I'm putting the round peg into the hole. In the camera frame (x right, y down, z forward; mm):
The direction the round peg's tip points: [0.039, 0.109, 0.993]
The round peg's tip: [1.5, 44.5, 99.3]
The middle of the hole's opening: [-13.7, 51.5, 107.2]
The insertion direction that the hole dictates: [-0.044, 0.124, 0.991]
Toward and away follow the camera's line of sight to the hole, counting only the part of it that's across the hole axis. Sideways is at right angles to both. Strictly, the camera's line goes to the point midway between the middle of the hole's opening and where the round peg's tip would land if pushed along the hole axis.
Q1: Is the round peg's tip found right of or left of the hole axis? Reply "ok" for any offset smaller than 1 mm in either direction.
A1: Right

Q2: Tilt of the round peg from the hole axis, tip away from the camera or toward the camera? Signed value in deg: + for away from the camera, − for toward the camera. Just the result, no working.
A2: -1

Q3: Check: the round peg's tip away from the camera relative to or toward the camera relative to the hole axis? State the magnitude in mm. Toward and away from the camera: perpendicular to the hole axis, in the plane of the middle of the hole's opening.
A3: Toward, 7 mm

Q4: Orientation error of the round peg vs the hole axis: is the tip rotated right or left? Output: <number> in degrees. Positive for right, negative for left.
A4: 5
